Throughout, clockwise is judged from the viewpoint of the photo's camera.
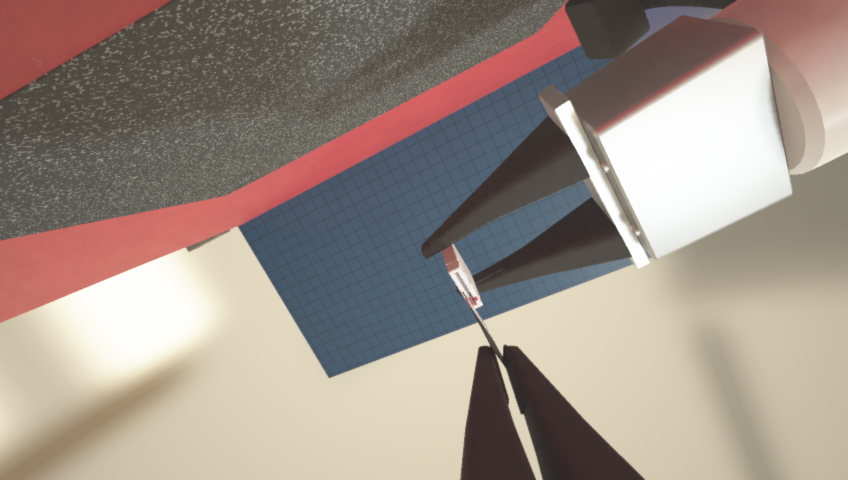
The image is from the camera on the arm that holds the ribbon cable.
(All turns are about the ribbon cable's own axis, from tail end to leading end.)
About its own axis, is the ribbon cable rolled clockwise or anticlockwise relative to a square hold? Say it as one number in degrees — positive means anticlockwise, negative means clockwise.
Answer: 30
